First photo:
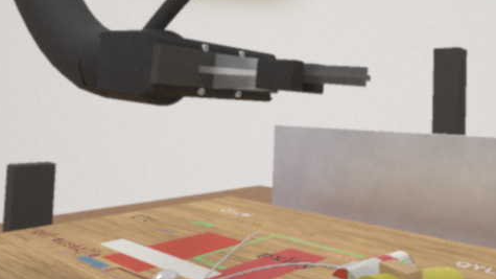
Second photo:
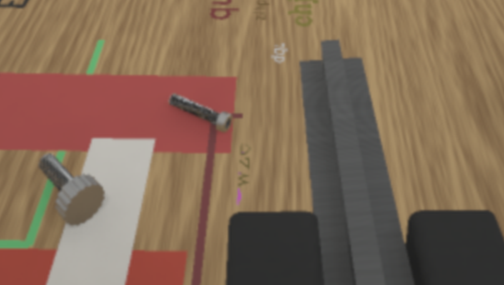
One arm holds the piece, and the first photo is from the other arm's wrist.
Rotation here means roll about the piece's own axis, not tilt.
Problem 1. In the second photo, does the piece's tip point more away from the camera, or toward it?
Away
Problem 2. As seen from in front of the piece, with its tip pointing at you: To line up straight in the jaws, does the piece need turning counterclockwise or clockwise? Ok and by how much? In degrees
Counterclockwise, 4°
